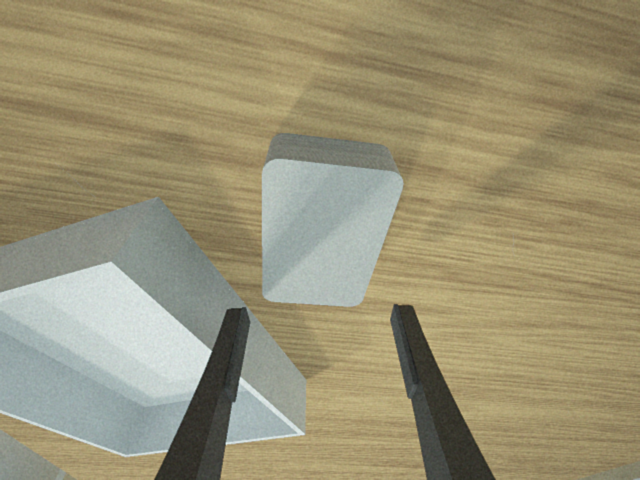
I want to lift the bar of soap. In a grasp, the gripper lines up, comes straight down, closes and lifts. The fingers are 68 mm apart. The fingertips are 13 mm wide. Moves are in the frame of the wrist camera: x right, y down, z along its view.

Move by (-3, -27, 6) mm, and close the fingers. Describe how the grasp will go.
It's held firmly, and lifts cleanly.

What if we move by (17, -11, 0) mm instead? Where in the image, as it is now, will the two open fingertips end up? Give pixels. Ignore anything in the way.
(283, 290) and (426, 288)

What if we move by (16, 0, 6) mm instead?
(284, 311) and (421, 308)

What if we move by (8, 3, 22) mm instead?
(272, 310) and (396, 307)

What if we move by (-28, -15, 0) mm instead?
(190, 283) and (333, 280)
